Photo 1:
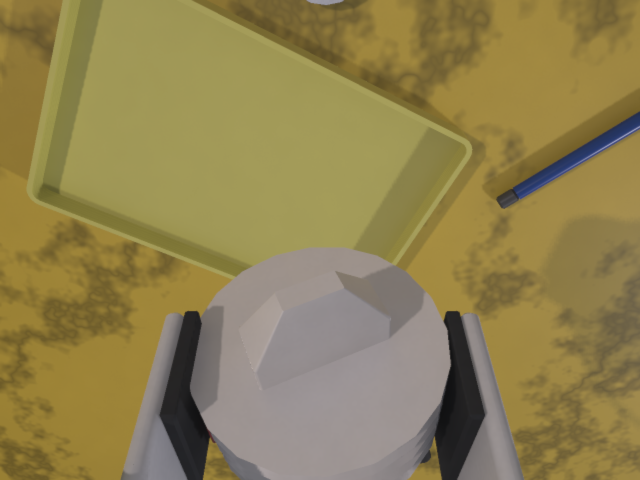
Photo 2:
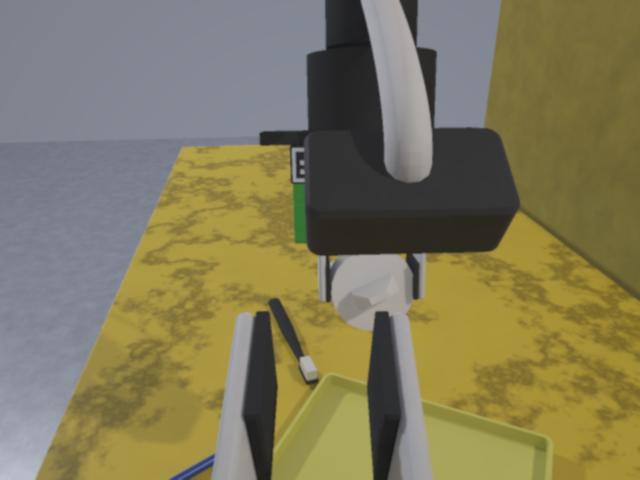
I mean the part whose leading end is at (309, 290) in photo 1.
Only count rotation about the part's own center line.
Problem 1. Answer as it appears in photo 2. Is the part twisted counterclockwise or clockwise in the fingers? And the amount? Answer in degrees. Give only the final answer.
counterclockwise, 22°
